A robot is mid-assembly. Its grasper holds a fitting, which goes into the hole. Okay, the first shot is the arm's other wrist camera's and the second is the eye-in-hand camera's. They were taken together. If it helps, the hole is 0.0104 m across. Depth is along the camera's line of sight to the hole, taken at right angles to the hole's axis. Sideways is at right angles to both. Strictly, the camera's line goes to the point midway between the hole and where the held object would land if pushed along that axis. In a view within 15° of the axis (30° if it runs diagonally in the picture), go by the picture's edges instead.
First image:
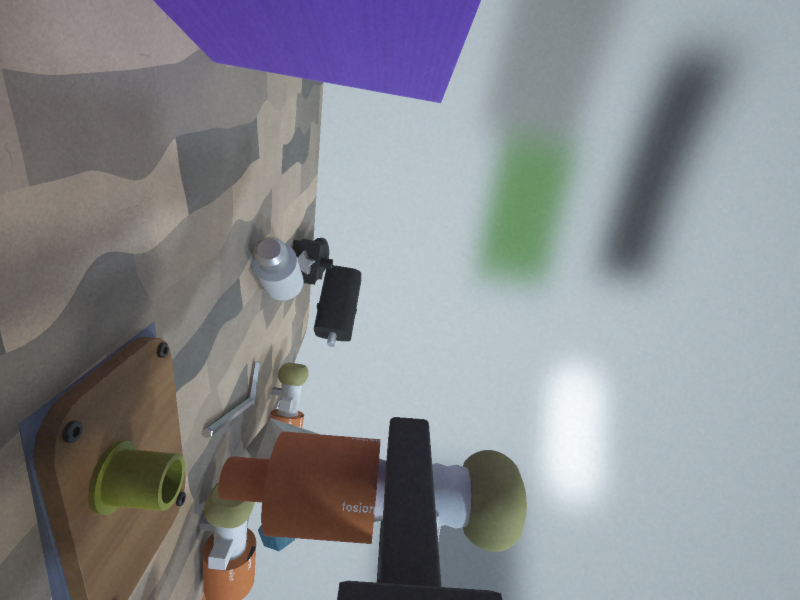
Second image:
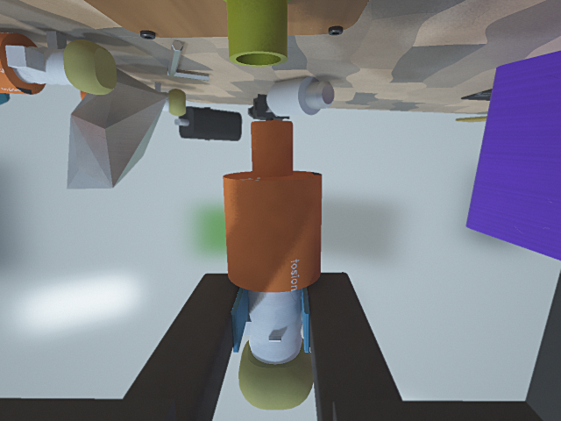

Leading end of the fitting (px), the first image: (225, 477)
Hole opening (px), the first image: (172, 481)
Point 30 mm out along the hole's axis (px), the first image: (289, 490)
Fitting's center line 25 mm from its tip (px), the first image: (324, 485)
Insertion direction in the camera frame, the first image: [-1.00, -0.09, -0.02]
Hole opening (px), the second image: (258, 59)
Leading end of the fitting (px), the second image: (271, 121)
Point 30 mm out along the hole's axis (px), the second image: (261, 188)
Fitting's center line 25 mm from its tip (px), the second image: (273, 222)
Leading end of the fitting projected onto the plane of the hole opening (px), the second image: (270, 59)
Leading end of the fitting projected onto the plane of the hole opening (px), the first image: (170, 473)

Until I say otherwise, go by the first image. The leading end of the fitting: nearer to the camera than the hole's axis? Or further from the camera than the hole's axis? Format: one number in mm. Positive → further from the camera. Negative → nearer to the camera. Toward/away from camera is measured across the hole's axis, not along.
-2.1

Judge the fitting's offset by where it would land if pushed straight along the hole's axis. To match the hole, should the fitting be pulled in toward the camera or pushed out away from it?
Pushed out

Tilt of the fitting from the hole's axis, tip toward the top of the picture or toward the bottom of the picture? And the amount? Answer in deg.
0.0°

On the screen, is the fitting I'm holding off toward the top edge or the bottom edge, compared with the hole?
top

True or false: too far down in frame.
False
